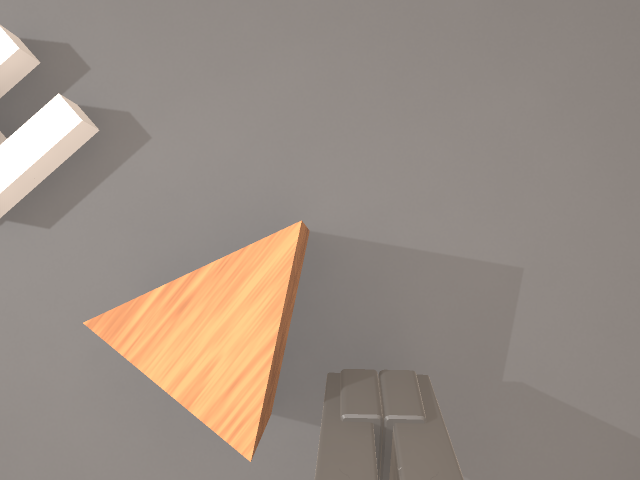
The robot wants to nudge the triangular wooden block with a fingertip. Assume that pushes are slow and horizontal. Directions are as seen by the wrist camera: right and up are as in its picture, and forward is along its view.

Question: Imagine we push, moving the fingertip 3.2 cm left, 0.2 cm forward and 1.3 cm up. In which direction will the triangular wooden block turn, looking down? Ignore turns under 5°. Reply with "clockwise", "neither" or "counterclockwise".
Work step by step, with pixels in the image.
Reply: The push goes from [376, 403] to [239, 346].
In the image, it goes mostly left.
The center of mass is at [228, 324].
The push's line passes below the center of mass.
Pushing left, below the center of mass, turns it clockwise.
Answer: clockwise
